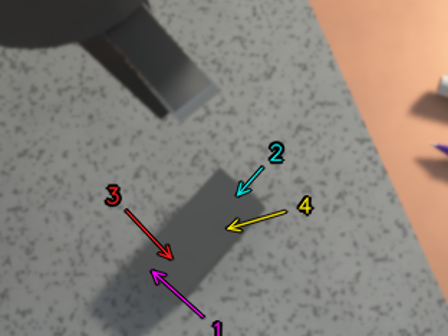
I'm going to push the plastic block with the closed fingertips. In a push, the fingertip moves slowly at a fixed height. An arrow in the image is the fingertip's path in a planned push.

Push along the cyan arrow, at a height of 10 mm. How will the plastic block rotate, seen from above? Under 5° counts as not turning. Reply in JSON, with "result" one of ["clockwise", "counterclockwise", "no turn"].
{"result": "no turn"}
